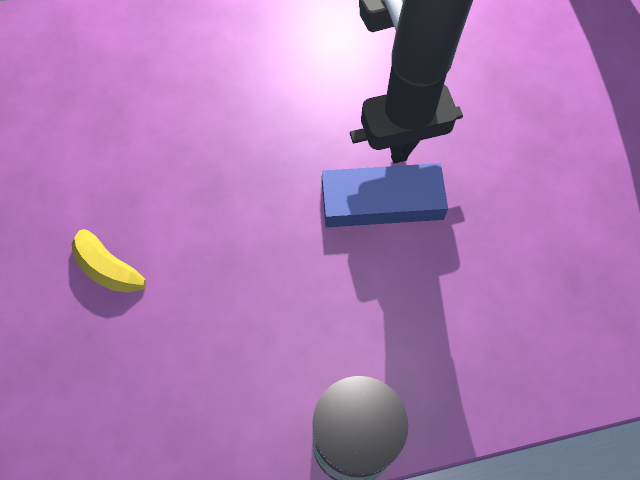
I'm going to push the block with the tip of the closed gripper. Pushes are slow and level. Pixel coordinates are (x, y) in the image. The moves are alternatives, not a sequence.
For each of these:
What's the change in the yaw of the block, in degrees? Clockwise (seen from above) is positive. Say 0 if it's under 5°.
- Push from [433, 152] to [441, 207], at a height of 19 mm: 35
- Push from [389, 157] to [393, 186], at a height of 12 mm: 7
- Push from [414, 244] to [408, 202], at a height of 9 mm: -18
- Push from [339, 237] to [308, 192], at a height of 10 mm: 27
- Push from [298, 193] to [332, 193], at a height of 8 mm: 0
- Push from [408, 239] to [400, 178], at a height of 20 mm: -36
